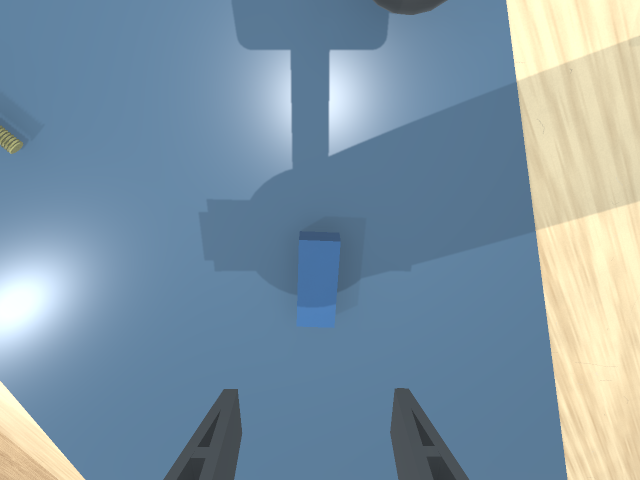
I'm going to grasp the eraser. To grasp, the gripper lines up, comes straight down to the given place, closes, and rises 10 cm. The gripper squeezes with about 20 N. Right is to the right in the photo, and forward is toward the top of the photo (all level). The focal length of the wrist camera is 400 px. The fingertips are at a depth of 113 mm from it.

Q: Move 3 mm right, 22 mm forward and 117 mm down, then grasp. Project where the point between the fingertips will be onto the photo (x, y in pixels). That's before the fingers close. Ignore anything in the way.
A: [321, 204]

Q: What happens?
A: The fingers miss it, and close on air.
